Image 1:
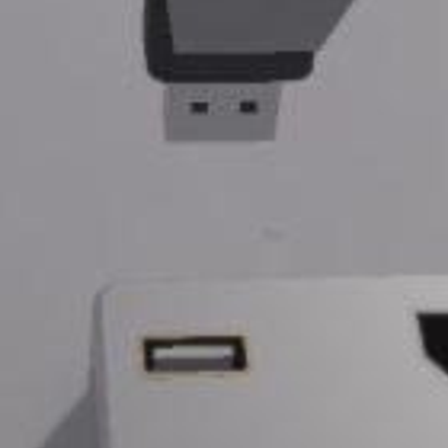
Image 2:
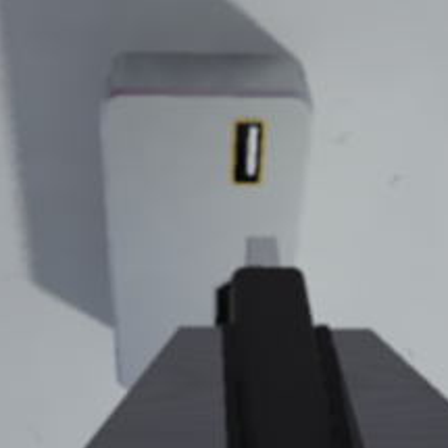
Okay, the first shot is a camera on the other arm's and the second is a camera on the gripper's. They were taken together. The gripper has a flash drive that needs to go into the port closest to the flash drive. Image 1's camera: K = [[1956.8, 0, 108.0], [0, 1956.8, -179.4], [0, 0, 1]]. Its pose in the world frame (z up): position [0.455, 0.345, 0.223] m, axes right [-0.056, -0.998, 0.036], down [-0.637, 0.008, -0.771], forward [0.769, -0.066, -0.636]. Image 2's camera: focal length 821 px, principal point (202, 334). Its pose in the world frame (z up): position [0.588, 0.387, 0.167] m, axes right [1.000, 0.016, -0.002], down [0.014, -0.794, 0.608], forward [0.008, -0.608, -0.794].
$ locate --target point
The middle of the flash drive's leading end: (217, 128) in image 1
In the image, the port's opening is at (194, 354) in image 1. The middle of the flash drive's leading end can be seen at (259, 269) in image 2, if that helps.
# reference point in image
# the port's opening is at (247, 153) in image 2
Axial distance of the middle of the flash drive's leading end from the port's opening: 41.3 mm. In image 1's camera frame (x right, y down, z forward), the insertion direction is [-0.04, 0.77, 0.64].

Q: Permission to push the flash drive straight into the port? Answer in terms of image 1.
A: Yes. It's lined up and straight, so push it straight in.
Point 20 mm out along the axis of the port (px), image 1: (205, 251)
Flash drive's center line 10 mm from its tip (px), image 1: (224, 64)
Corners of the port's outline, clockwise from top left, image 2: (235, 121), (263, 122), (259, 183), (233, 182)
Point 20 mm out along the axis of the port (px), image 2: (252, 203)
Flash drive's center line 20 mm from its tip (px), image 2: (268, 351)
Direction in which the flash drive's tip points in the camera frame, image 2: [-0.01, -0.61, 0.79]
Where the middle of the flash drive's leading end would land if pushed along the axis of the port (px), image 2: (247, 152)
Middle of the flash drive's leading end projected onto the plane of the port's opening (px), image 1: (193, 354)
